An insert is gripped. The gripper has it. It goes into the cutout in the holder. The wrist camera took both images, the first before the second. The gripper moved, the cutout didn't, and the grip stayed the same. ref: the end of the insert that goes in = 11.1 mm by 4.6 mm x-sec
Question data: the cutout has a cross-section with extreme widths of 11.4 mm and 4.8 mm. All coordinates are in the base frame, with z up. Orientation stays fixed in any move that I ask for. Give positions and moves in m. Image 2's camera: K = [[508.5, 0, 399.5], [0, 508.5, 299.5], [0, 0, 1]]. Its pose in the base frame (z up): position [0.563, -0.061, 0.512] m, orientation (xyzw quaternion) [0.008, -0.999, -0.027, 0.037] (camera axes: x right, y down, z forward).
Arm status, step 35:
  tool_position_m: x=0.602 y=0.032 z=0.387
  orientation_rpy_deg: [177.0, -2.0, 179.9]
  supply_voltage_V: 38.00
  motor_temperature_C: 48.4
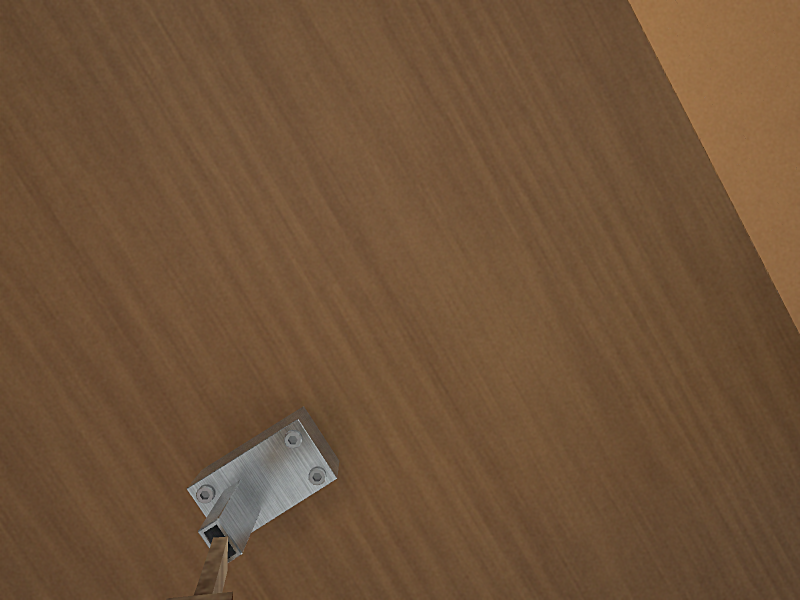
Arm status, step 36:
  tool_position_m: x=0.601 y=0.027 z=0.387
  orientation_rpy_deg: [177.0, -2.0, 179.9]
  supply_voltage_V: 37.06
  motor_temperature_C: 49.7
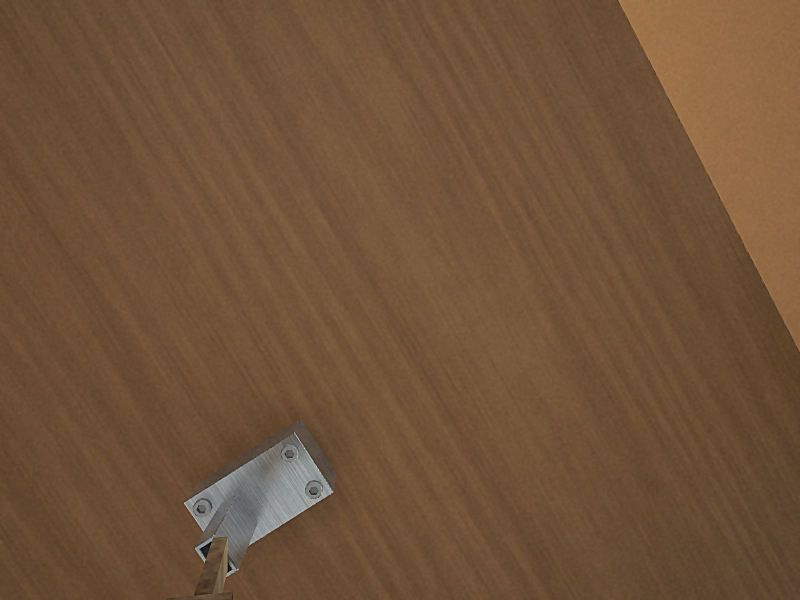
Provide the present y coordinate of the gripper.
0.027

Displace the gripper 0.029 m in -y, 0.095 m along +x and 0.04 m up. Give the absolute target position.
x=0.696 y=-0.002 z=0.427

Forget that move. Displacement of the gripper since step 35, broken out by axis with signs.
x=-0.001 y=-0.005 z=0.000
